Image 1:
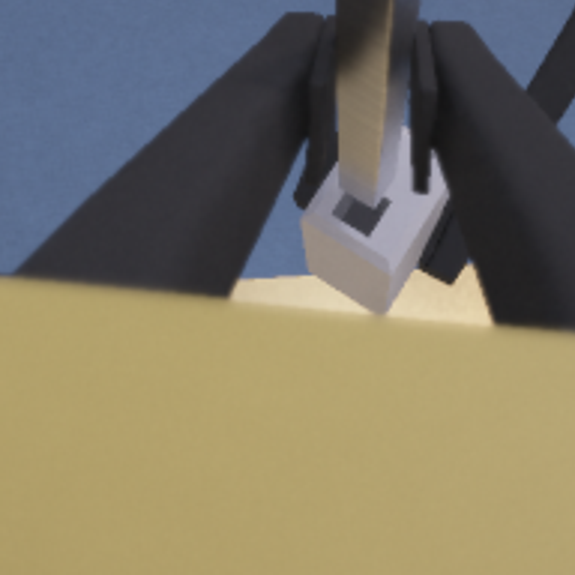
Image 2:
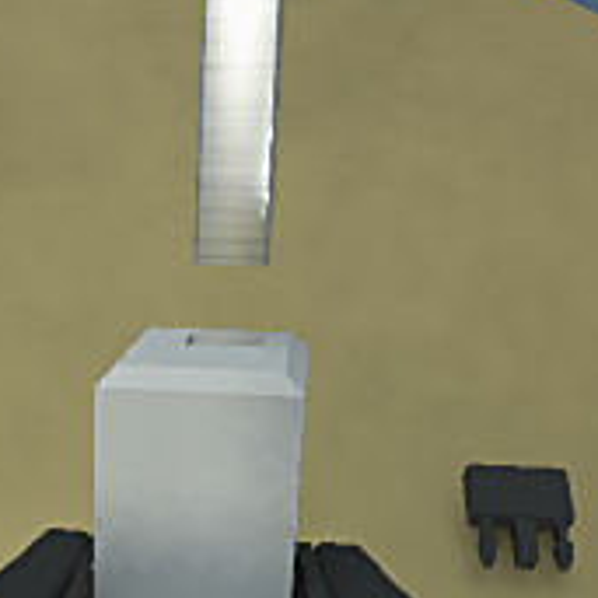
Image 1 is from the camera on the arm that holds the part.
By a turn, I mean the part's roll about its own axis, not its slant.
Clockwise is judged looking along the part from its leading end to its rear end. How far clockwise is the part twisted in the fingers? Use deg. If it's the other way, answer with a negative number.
-28

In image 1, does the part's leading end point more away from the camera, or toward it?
away
